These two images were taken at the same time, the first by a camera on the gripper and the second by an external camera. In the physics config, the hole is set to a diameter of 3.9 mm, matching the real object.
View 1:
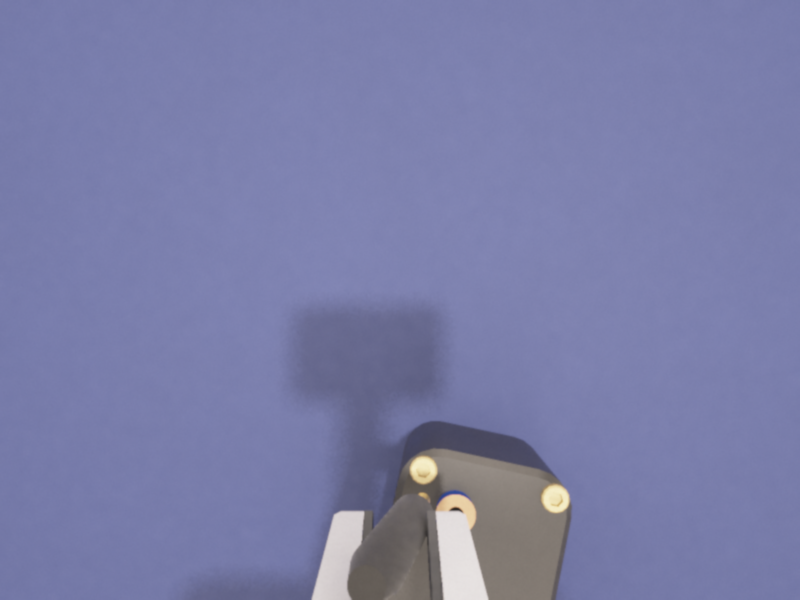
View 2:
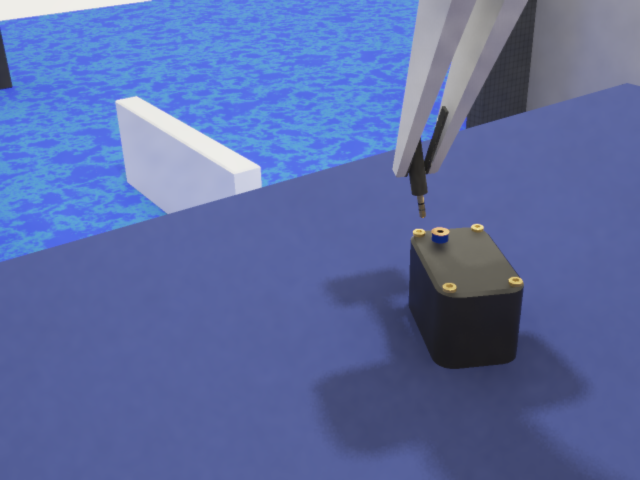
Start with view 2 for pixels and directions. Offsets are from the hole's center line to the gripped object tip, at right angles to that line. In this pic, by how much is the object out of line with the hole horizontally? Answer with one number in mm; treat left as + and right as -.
+9.4 mm

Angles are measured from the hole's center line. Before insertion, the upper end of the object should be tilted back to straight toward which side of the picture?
Right

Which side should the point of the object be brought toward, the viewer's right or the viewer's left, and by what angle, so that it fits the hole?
The viewer's left, 9°

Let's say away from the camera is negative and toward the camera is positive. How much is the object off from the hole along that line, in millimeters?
-1.3 mm
